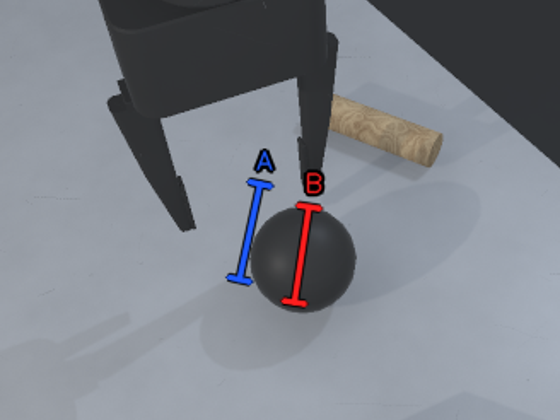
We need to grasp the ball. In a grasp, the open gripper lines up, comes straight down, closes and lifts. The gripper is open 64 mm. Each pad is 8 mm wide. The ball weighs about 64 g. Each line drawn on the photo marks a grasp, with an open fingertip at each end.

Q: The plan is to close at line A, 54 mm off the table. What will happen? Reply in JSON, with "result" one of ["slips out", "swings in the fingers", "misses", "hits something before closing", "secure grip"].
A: {"result": "misses"}
